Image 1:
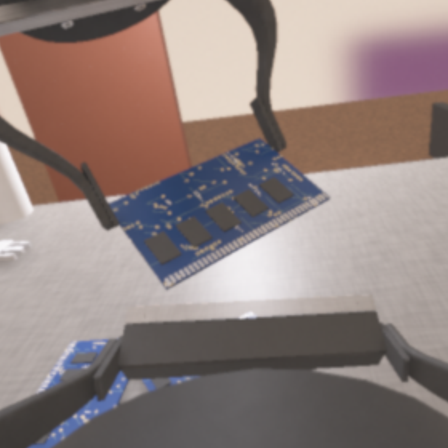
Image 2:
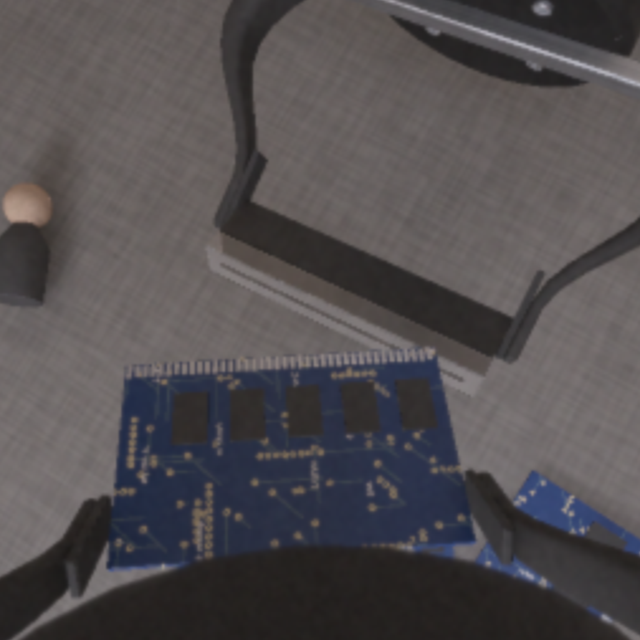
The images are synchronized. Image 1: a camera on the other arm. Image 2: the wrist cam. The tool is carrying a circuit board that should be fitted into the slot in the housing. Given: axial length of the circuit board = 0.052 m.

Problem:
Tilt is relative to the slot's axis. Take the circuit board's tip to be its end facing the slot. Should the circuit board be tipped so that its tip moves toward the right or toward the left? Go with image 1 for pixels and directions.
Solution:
Its tip should move toward the left.
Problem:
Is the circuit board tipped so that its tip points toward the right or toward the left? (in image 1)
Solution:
Its tip points toward the right.
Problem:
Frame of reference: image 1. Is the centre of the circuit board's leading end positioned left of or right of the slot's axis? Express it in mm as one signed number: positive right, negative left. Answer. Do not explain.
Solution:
3.1
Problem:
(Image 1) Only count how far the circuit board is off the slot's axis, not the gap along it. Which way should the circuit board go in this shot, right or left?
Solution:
It should go left.
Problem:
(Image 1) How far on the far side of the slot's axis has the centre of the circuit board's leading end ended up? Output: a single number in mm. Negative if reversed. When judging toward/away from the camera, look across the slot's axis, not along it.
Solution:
-10.7
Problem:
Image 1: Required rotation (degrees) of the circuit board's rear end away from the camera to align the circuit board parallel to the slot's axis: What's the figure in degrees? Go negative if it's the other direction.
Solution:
1
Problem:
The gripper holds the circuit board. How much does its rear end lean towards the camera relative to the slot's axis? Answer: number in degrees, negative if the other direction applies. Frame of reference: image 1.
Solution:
1
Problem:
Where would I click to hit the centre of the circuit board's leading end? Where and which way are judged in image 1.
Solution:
(256, 239)
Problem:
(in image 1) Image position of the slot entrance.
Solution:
(252, 307)
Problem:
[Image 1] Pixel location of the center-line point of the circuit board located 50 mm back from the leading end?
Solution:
(191, 172)
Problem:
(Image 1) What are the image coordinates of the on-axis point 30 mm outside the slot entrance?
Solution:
(249, 247)
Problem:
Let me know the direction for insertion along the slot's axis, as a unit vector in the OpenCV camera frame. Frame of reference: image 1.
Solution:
[0.07, 0.79, -0.61]
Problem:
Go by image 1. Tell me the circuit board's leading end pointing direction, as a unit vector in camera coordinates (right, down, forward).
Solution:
[0.61, 0.64, -0.47]
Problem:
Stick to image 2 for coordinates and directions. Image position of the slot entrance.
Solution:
(335, 319)
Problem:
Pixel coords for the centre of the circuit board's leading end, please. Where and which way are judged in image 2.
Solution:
(282, 357)
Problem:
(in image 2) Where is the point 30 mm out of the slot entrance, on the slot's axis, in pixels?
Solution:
(282, 396)
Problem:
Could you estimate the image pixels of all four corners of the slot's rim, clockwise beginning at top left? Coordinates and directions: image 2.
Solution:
(222, 263), (459, 376), (458, 380), (223, 268)
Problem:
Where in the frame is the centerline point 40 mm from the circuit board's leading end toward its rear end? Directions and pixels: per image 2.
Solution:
(290, 502)
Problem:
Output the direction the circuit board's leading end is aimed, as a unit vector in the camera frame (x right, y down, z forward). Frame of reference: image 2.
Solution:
[-0.08, -0.84, 0.54]
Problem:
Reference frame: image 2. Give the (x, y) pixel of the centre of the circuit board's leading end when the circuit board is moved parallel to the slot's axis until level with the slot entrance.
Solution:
(328, 292)
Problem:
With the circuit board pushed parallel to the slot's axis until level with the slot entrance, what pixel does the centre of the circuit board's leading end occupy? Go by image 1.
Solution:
(259, 292)
